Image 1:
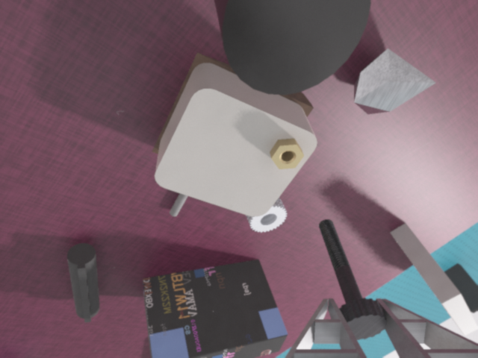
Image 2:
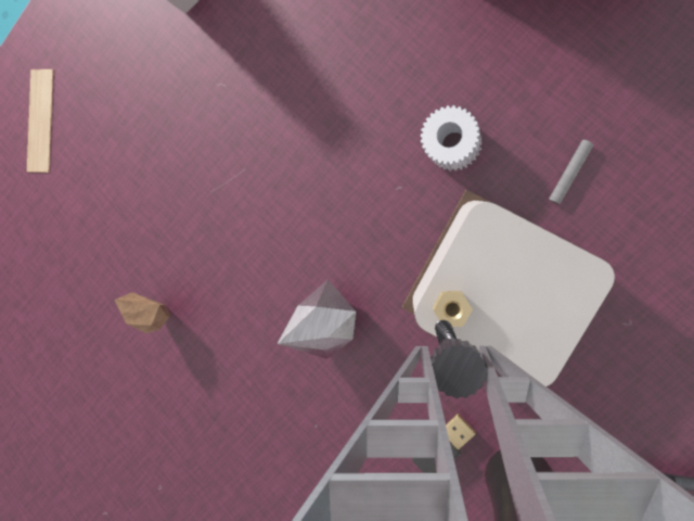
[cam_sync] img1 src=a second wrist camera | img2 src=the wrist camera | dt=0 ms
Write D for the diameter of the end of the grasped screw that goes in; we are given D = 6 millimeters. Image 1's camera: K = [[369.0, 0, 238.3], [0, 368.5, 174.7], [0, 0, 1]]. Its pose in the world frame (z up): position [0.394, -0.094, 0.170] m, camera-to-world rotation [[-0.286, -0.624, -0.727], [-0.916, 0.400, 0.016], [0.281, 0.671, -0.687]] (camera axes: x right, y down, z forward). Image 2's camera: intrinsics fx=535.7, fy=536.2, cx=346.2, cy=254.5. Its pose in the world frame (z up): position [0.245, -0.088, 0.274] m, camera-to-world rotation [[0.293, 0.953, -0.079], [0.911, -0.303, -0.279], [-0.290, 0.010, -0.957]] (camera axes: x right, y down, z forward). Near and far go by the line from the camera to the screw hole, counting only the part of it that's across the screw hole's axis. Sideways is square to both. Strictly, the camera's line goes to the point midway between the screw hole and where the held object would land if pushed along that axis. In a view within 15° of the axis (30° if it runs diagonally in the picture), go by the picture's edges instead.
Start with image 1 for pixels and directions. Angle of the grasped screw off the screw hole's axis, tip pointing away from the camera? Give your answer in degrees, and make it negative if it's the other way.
0
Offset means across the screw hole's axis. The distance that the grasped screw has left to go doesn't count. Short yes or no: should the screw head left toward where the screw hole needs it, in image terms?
Yes
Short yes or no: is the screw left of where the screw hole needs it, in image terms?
No
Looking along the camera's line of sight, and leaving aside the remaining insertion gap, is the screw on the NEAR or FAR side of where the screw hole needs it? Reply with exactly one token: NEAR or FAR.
FAR
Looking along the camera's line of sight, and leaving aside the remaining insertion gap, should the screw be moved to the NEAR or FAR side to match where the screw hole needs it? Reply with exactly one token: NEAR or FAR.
NEAR
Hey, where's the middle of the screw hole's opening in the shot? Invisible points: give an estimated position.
(287,157)
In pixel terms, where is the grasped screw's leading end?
(325,223)
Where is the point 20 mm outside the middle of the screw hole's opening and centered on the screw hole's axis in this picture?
(296,183)
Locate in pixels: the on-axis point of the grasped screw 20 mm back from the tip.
(340,263)
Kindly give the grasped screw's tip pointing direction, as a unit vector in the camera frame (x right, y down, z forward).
[-0.08, -0.61, 0.79]
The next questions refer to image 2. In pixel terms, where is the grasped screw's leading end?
(443,327)
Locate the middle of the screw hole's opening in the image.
(453,310)
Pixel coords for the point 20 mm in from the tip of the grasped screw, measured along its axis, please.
(449,344)
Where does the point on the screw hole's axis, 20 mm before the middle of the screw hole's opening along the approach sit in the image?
(458,321)
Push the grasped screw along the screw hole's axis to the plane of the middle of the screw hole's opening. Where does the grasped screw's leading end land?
(434,301)
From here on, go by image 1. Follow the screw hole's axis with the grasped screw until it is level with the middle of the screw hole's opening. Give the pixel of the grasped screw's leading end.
(302,162)
